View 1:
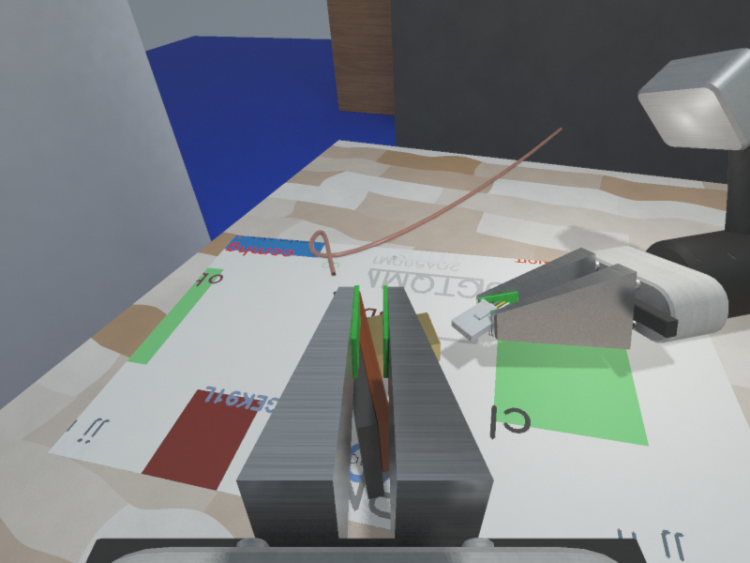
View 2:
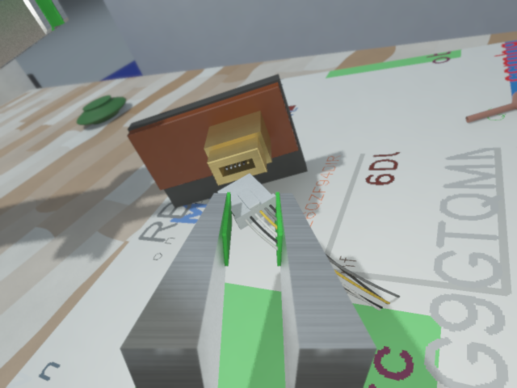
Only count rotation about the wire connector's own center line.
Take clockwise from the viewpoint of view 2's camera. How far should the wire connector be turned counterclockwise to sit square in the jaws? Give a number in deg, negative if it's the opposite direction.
-22
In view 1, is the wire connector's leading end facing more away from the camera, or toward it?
Toward
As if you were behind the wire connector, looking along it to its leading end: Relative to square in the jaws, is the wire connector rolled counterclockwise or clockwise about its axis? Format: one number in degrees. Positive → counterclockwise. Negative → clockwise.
22
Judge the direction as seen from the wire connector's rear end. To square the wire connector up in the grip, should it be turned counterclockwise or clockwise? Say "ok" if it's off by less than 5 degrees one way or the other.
Clockwise
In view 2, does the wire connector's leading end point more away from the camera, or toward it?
Away
